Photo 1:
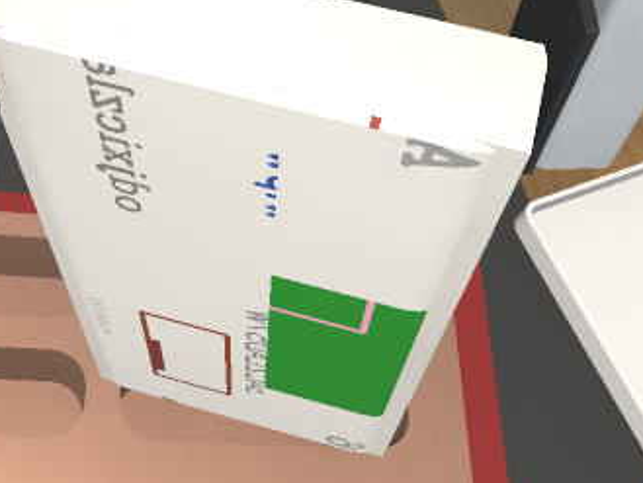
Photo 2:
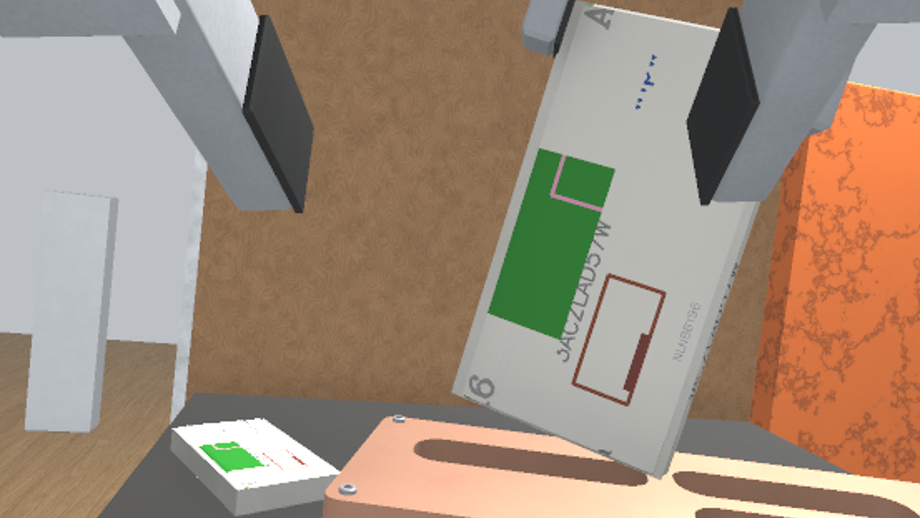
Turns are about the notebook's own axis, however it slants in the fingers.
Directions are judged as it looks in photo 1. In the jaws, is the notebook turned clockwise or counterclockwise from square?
Clockwise
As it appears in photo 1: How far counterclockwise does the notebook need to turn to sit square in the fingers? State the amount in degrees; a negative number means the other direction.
+17.0
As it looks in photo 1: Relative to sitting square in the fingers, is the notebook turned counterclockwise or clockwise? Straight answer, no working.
Clockwise
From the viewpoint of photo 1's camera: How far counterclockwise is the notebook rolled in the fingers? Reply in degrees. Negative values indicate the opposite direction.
-17.0
